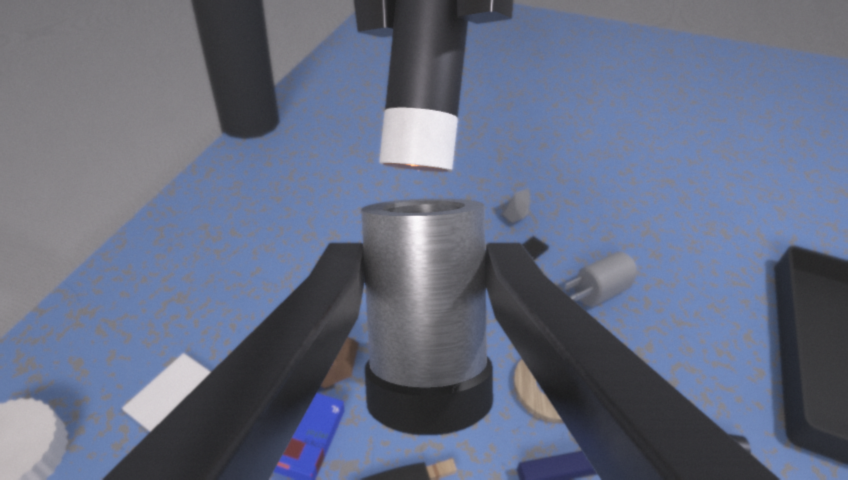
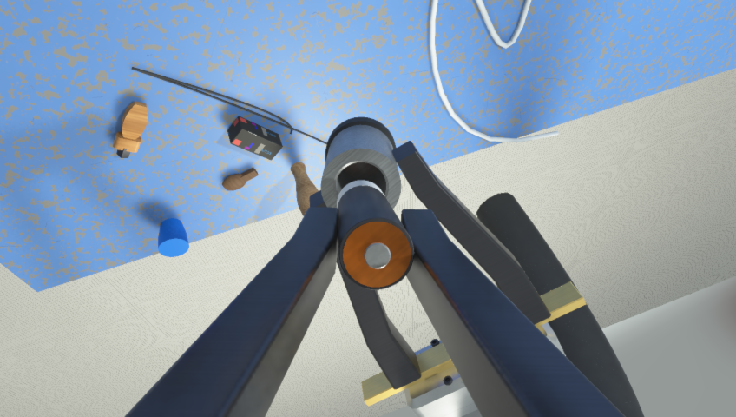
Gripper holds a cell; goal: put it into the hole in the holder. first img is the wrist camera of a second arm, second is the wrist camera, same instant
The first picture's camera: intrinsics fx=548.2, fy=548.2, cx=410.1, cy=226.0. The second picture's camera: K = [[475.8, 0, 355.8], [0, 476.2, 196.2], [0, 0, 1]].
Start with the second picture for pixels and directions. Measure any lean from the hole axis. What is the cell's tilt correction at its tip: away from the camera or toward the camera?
The tip needs 11° toward the camera.

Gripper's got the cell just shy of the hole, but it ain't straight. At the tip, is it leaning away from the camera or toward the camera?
Away
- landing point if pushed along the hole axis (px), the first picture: (417, 207)
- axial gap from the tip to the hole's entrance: 10 mm
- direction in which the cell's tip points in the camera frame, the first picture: [-0.11, 0.99, 0.04]

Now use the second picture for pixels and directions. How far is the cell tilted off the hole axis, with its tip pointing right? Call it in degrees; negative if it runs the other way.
-3

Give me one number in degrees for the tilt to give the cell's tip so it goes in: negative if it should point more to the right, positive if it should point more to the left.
-3°
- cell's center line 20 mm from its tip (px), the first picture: (424, 87)
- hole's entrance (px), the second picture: (361, 187)
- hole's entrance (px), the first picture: (422, 206)
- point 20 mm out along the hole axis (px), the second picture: (360, 206)
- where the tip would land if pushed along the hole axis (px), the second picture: (361, 194)
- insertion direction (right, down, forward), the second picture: [0.01, -0.35, 0.94]
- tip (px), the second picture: (361, 204)

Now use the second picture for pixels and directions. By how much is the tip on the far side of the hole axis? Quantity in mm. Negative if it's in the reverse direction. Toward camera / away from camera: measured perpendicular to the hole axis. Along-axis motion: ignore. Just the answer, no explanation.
3

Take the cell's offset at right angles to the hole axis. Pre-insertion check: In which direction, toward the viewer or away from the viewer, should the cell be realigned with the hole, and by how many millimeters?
Toward the viewer, 3 mm
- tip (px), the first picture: (415, 167)

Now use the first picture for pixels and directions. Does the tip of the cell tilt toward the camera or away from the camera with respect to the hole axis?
toward

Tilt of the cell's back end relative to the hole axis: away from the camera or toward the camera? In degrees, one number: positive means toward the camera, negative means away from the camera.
-8
